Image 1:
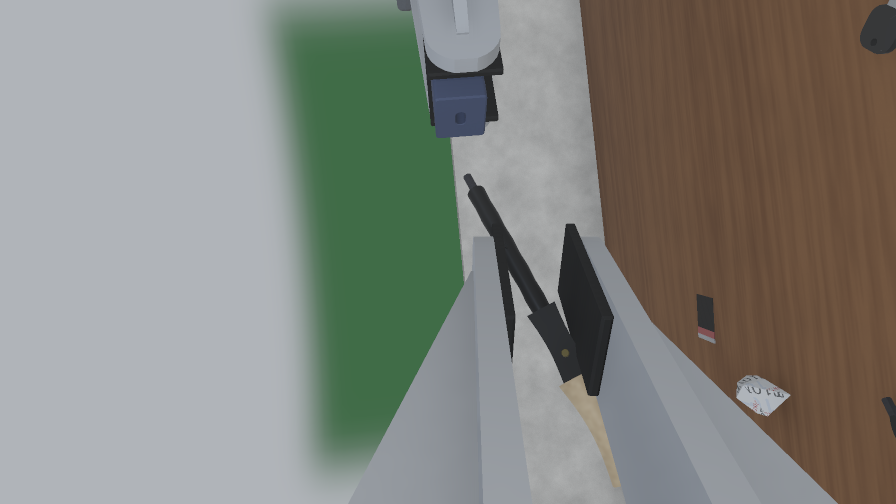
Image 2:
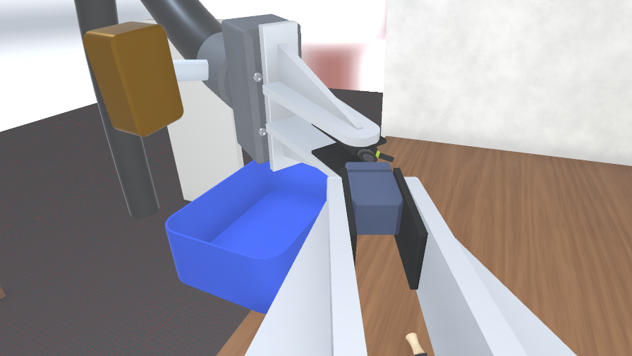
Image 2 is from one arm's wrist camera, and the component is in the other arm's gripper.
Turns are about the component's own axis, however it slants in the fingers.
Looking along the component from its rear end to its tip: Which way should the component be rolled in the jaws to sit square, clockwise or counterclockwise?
clockwise

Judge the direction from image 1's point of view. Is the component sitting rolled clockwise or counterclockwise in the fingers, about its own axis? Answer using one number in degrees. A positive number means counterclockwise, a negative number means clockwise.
15.6

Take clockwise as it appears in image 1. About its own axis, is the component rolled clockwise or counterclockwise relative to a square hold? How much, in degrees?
counterclockwise, 15.6 degrees

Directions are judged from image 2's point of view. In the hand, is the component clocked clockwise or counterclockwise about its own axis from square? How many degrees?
clockwise, 15.6 degrees
